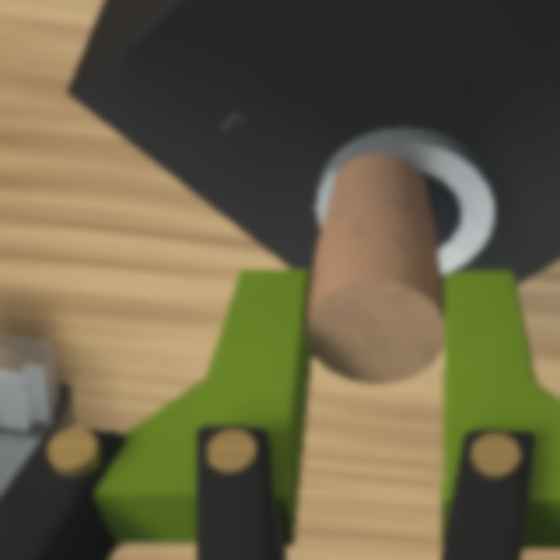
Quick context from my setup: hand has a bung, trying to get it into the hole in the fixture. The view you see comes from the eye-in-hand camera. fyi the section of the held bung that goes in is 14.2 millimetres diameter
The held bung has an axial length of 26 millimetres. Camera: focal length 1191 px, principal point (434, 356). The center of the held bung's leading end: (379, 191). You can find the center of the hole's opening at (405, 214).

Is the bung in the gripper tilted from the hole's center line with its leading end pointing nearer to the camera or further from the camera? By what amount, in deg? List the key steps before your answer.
If it were straight, the bung would be seen about 38° from end-on
It's seen about 36° from end-on
Its rear end leans 38 - 36 = 2° nearer to the camera, so its leading end points further from the camera
=> Further, 2 deg
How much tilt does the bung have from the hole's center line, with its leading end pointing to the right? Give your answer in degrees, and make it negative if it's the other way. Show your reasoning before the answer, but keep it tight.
Leading end at (379, 191)
20 mm back along its center line: (377, 297)
If it were straight, that would be at (370, 303)
The difference has a component of 6.0 px to the right
At about 8.99 px/mm, that's 6.0 / 8.99 = 0.7 mm
Its rear end leans asin(0.7 / 20) = 2° that way, so its leading end points to the left
=> -2
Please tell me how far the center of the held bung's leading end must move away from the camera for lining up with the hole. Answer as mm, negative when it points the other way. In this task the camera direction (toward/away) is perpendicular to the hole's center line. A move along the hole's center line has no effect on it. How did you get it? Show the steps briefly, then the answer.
Leading end at (379, 191), hole at (405, 214)
Gap along the axis ≈ 2.0 mm
Pushed straight in, it lands at (380, 182)
Its miss has a component of 30.4 px nearer to the camera
Scale that way ≈ 6.26 px/mm
Offset = 30.4 / 6.26 = 4.9 mm
=> 4.9
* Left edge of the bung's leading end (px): (332, 189)
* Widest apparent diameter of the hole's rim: 114 px
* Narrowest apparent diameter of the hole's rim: 88 px
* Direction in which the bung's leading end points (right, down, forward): [-0.02, -0.69, 0.73]
